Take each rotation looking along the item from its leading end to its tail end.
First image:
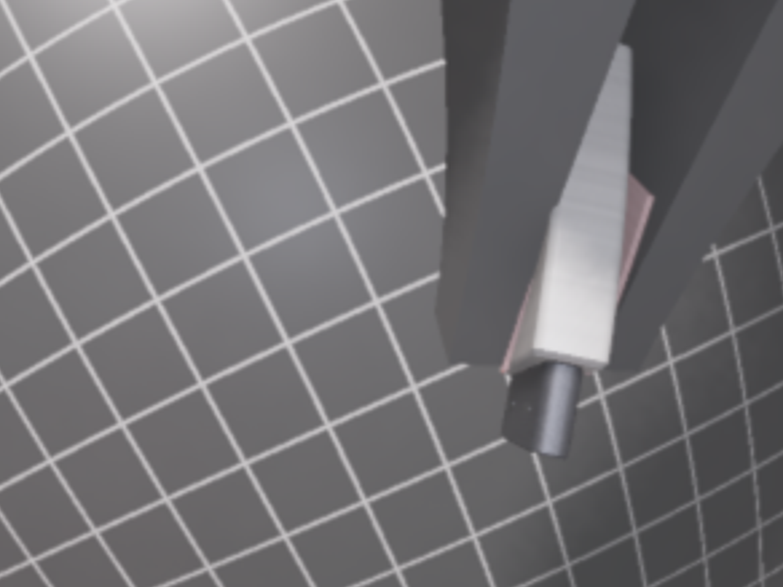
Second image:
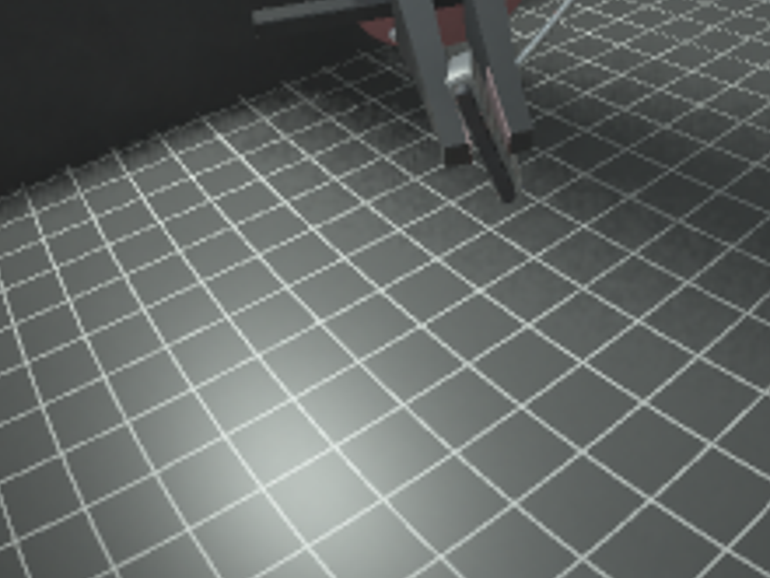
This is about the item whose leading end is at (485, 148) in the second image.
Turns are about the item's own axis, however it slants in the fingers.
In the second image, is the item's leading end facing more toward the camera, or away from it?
toward
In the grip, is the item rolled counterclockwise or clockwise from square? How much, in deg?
13.3° counterclockwise
